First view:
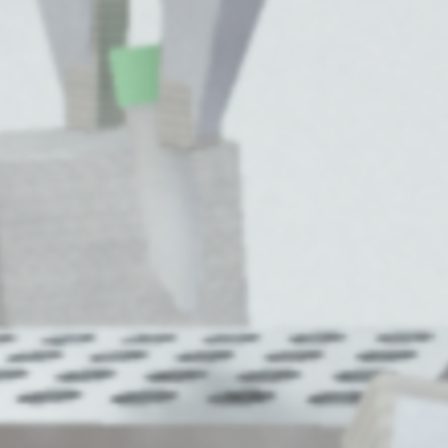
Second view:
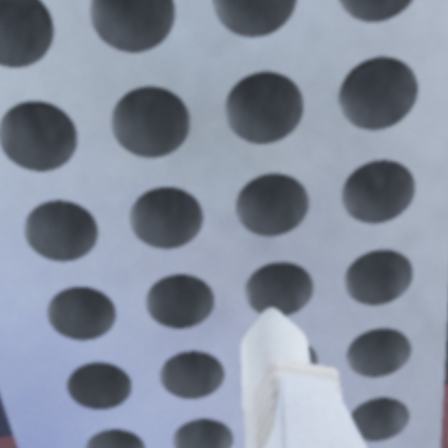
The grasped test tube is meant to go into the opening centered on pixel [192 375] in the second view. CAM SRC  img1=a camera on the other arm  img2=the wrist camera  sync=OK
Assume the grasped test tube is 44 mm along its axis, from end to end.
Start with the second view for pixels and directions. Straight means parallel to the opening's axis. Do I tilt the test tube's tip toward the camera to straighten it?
Yes.
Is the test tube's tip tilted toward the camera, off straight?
No.
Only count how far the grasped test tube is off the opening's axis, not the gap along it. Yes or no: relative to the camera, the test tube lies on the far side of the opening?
No
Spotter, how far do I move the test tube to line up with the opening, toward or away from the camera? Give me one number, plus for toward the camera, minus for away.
-18.0 mm
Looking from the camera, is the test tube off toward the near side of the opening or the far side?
Near side
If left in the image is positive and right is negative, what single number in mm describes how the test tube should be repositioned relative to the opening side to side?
+13.5 mm
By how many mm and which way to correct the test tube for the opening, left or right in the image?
13.5 mm left
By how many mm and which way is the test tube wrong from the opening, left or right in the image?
13.5 mm right
